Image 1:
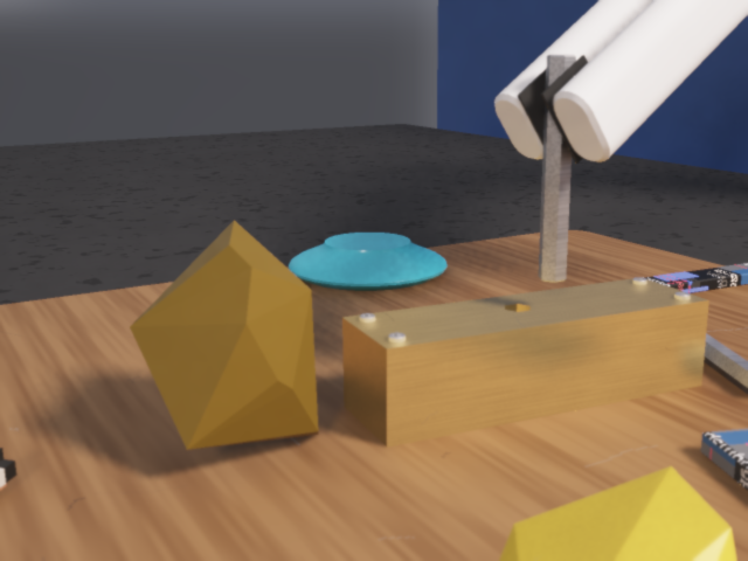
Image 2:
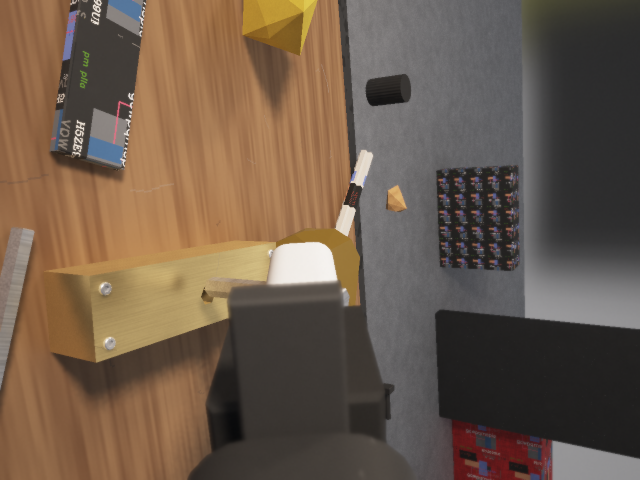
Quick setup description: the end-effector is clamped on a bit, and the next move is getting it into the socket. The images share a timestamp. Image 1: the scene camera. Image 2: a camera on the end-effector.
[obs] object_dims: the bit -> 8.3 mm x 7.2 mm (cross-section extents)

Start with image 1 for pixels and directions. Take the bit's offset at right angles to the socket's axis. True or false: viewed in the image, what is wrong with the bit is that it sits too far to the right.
True
